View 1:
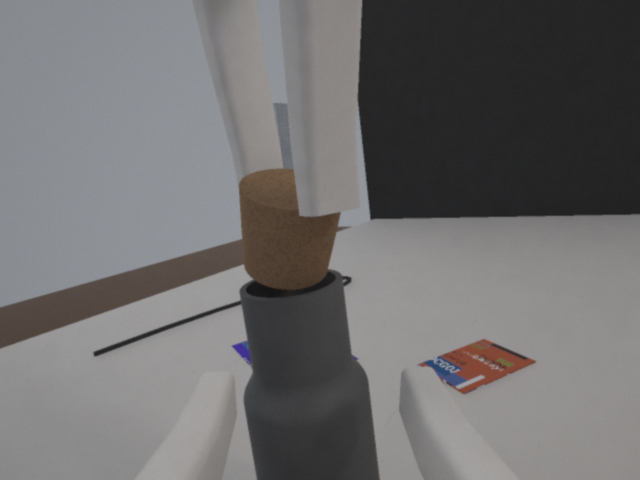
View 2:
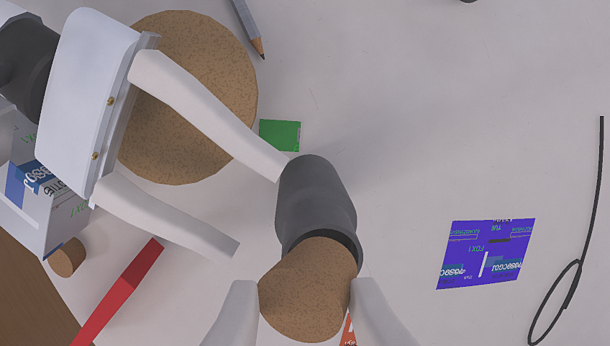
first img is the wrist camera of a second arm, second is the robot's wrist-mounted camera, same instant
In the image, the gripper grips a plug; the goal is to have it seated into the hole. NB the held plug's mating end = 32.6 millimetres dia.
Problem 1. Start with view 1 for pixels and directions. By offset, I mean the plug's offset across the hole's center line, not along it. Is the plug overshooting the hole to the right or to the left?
left
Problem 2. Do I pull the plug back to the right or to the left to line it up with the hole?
right
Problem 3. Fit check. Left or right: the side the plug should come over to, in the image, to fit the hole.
Right
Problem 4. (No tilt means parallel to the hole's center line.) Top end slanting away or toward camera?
toward
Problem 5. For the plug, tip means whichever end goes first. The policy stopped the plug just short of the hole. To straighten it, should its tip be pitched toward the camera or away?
Its tip should be pitched toward the camera.
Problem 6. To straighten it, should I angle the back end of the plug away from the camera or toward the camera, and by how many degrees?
Away from the camera, 21 degrees
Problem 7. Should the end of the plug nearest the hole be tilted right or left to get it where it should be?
right
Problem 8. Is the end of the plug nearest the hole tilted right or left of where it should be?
left
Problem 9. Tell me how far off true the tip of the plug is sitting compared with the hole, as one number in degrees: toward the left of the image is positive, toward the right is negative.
11°
